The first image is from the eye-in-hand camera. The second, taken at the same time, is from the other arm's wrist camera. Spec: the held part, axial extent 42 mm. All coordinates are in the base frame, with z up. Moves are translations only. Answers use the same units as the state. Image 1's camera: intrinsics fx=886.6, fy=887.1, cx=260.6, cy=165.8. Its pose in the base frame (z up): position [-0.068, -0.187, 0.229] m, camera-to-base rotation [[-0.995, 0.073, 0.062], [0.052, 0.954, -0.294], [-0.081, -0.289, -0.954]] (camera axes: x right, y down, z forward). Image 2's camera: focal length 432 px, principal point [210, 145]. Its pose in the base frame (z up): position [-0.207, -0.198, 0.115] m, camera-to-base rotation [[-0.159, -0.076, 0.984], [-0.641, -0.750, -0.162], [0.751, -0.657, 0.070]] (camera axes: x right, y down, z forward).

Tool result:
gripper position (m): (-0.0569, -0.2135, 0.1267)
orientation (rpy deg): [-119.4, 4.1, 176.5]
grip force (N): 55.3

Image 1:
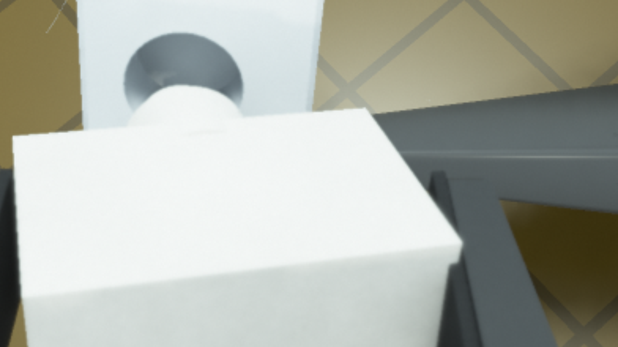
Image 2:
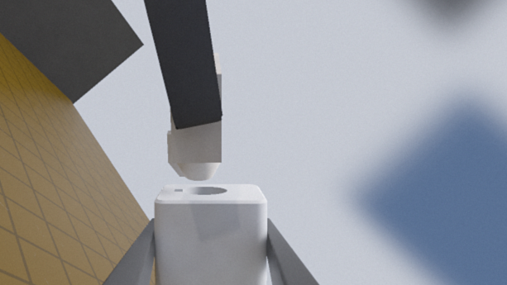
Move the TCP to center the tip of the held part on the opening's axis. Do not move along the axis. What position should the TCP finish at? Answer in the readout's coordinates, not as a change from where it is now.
(-0.0576, -0.2148, 0.1282)

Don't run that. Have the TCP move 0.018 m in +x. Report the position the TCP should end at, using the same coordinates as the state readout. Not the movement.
(-0.0389, -0.2135, 0.1267)
